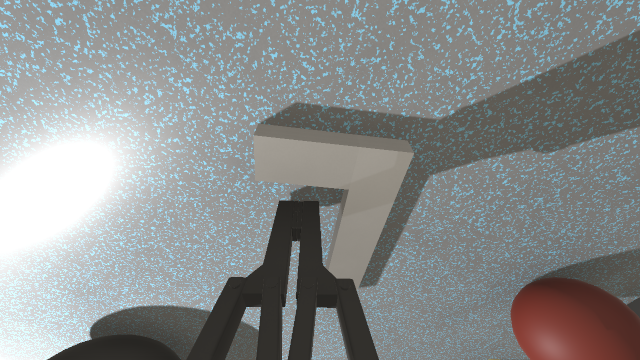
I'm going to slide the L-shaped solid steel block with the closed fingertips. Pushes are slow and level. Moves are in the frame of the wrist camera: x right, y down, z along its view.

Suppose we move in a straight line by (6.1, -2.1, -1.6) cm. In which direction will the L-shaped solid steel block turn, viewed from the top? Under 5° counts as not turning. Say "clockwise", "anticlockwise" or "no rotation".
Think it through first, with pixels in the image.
The push goes from (299, 207) to (412, 171).
In the image, it goes mostly right.
The center of mass is at (344, 222).
The push's line passes above the center of mass.
Pushing right, above the center of mass, turns it clockwise.
Answer: clockwise

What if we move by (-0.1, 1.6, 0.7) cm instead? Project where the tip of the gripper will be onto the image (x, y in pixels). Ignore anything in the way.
(298, 231)
